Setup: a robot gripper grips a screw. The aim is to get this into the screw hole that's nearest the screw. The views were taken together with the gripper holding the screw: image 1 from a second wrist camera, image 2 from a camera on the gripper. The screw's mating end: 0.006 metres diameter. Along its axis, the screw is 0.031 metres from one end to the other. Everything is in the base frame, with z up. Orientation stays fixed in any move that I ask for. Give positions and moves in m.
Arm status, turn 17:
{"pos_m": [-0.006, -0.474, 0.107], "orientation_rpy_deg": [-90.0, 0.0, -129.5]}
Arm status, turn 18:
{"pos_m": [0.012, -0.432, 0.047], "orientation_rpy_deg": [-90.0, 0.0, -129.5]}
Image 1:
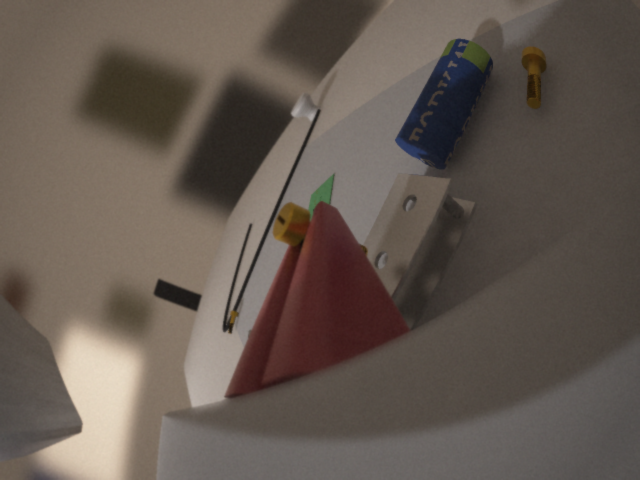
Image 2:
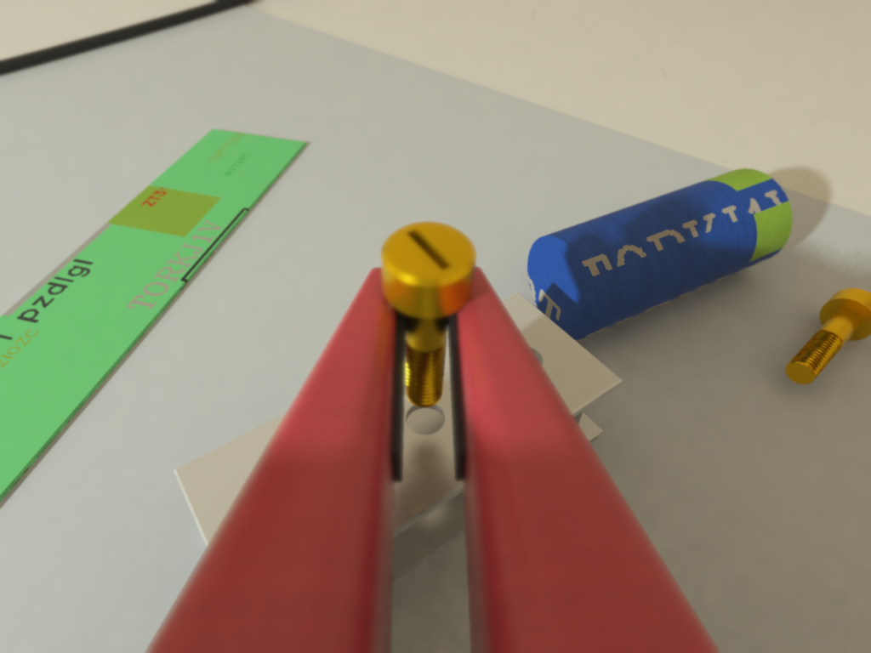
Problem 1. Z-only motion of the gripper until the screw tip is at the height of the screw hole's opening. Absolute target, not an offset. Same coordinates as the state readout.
[0.012, -0.432, 0.038]
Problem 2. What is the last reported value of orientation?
[-90.0, 0.0, -129.5]
